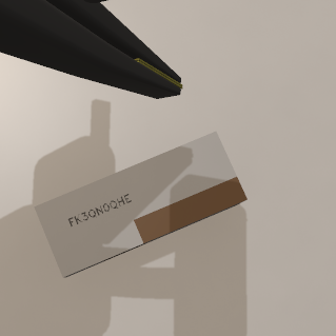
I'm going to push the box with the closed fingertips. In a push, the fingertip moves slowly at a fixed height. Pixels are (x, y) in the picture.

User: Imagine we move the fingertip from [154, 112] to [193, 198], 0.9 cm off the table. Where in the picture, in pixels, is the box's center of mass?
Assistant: [139, 206]

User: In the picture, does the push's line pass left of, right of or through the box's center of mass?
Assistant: Right of it

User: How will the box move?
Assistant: It slides, and turns clockwise by about 30° (seen from above).
